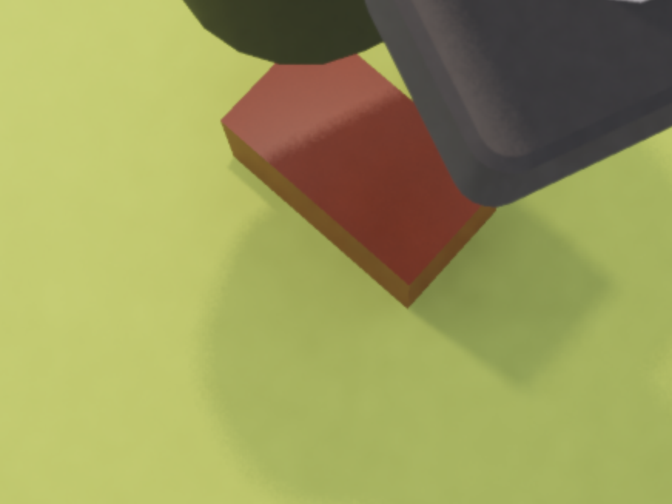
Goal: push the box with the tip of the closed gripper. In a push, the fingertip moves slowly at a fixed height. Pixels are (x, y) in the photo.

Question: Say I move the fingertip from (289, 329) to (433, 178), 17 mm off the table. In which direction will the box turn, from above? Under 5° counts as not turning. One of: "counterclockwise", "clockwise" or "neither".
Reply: counterclockwise
